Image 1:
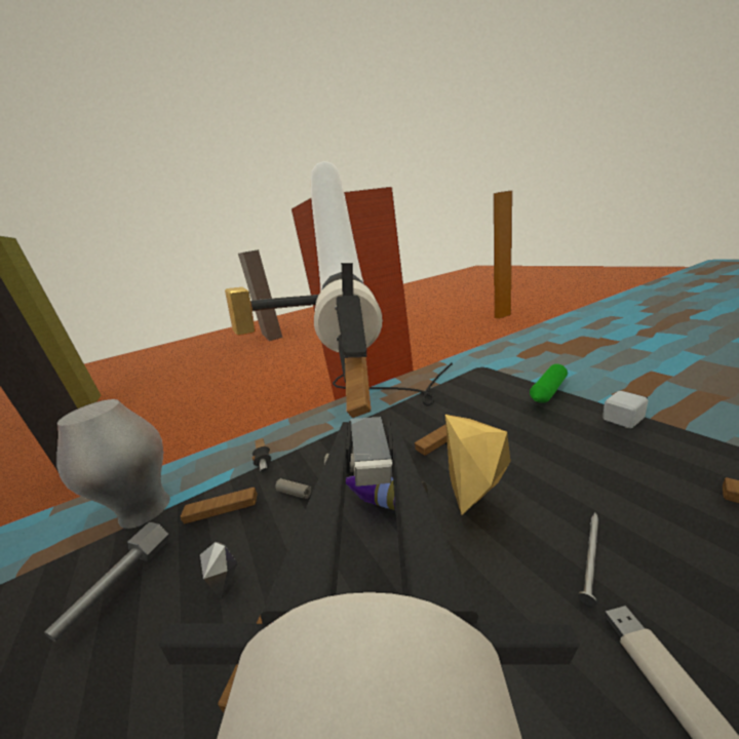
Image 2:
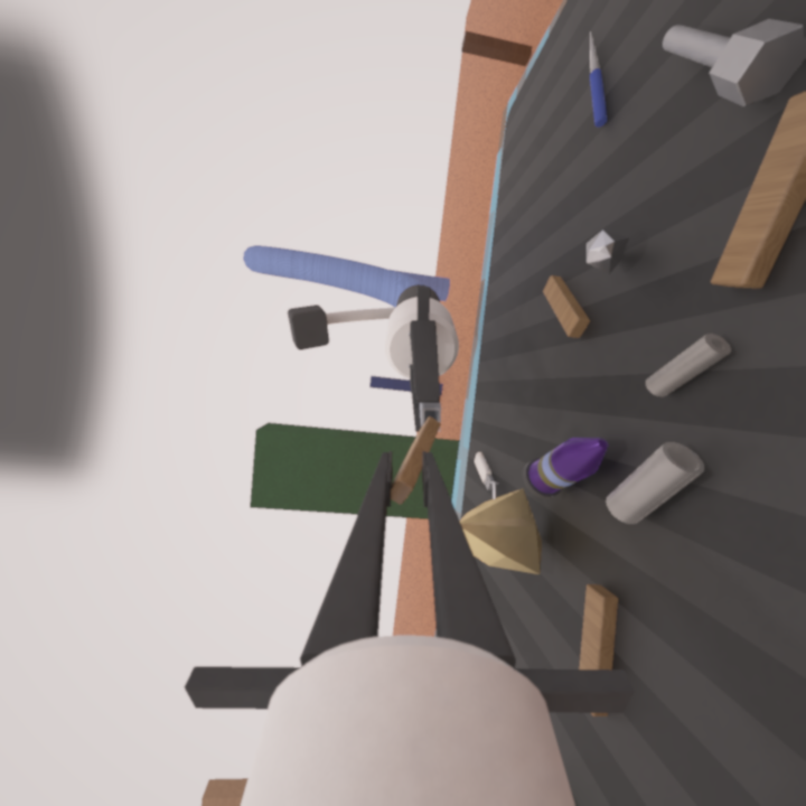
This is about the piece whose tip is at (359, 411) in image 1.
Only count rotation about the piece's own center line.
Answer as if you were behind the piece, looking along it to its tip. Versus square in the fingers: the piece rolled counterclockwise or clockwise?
clockwise

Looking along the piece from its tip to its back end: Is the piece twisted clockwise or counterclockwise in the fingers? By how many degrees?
26.8 deg counterclockwise

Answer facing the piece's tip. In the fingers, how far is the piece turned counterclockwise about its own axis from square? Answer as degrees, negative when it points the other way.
+26.8
